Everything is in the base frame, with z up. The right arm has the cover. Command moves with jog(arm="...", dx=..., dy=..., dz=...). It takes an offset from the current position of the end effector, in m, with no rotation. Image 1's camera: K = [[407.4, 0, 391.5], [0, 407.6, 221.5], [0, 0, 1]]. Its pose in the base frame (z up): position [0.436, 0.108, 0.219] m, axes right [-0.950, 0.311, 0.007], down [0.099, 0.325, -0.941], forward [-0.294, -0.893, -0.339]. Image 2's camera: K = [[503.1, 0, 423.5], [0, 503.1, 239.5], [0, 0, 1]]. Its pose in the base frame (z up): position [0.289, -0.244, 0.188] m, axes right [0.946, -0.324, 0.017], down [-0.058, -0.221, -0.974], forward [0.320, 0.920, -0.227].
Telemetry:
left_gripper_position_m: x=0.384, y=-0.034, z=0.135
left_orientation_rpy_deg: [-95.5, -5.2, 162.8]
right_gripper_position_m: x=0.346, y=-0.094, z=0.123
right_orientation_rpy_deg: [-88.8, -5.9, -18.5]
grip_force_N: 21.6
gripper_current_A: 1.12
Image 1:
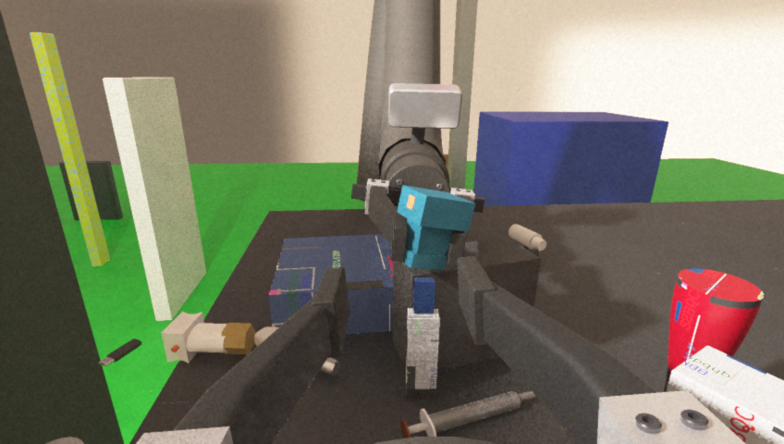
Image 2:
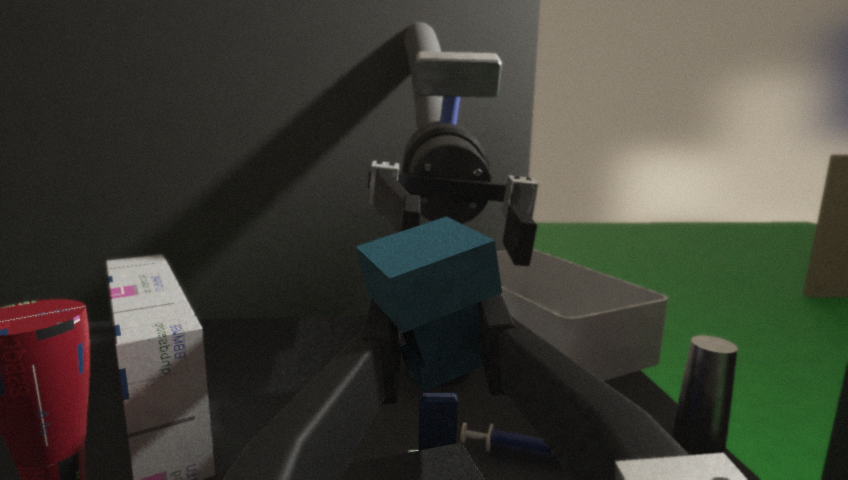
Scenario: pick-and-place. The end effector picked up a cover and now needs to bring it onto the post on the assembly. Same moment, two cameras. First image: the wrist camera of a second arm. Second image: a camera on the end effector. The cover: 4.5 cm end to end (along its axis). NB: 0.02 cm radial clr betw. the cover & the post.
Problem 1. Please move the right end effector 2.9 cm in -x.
jog(arm="right", dx=-0.029, dy=0.000, dz=0.000)
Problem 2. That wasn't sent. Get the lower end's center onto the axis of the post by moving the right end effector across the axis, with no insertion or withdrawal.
jog(arm="right", dx=-0.003, dy=0.000, dz=0.000)
